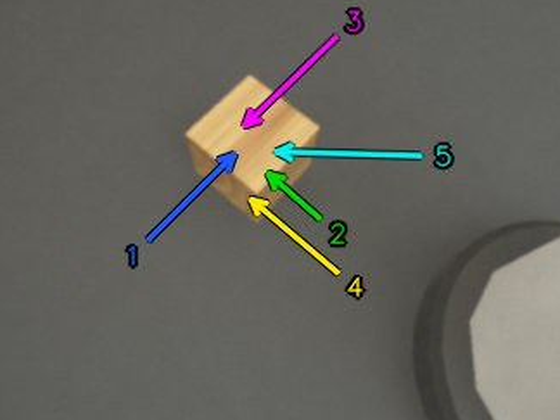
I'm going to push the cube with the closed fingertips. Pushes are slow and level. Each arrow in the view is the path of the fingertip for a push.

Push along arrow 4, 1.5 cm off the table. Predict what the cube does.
It slides, and turns clockwise by about 20° (seen from above).
